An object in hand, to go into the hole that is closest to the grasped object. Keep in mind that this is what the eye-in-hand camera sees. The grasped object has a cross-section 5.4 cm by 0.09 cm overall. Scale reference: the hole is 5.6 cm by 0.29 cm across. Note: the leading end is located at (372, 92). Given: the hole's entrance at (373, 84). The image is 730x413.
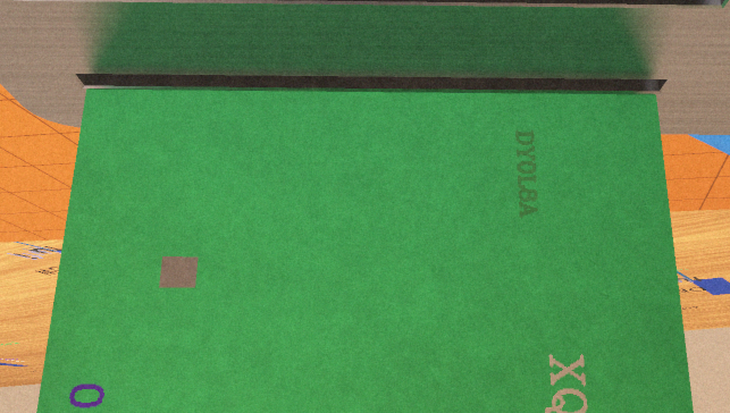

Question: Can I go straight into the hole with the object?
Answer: Yes. It's lined up and straight, so guide it straight in.

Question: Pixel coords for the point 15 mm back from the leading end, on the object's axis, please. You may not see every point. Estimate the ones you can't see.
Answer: (370, 245)

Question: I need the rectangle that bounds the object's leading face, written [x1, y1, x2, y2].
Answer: [101, 87, 641, 96]

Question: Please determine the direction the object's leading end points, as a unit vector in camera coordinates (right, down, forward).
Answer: [0.00, -0.93, 0.36]

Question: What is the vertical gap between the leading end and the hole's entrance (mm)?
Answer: 0.9

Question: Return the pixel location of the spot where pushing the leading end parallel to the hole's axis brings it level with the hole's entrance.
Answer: (373, 84)
